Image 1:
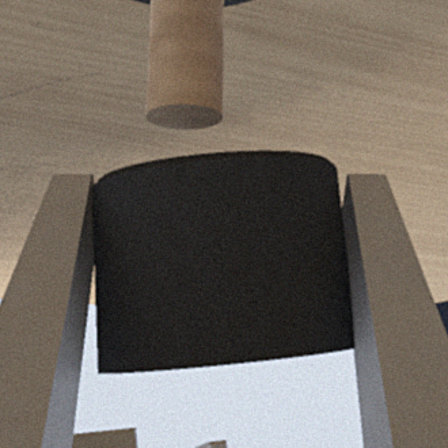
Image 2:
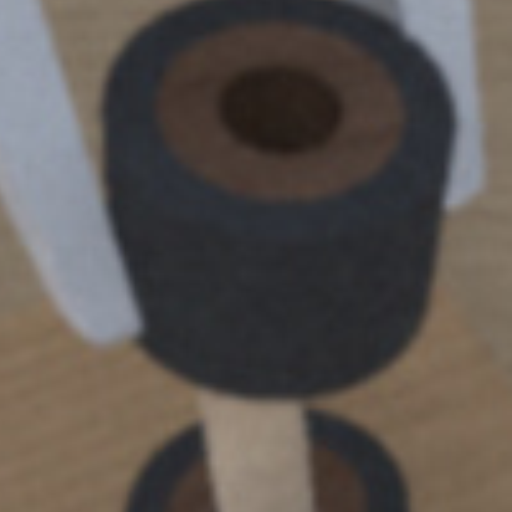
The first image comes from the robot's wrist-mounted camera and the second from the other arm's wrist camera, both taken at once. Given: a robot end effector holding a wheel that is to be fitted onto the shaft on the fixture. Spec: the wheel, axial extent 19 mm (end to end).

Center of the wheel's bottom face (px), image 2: (270, 281)
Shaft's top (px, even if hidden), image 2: (244, 360)
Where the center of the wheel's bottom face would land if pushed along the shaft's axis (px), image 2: (277, 338)

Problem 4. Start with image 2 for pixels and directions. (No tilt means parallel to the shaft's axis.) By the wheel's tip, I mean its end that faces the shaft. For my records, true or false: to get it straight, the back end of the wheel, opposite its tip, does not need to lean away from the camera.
False

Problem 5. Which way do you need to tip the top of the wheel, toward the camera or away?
away
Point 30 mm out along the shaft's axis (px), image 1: (176, 407)
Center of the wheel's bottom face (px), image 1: (215, 173)
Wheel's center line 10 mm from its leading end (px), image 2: (275, 194)
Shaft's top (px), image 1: (184, 117)
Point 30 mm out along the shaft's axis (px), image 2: (203, 73)
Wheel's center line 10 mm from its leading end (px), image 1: (222, 268)
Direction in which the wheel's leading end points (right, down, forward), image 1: [-0.09, -0.95, 0.30]
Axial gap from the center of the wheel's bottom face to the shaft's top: 7 mm
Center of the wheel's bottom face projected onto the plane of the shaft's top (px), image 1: (215, 114)

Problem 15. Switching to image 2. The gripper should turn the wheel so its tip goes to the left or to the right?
So the tip goes to the right.

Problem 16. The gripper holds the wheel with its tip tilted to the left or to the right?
The tip is tilted to the left.

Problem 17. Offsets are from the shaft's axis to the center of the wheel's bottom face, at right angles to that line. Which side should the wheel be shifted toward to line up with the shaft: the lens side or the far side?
the lens side

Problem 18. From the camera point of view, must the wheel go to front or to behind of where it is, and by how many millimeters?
To front, 2 mm

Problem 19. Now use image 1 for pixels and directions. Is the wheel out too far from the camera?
No

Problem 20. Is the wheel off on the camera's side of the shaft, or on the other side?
the camera's side
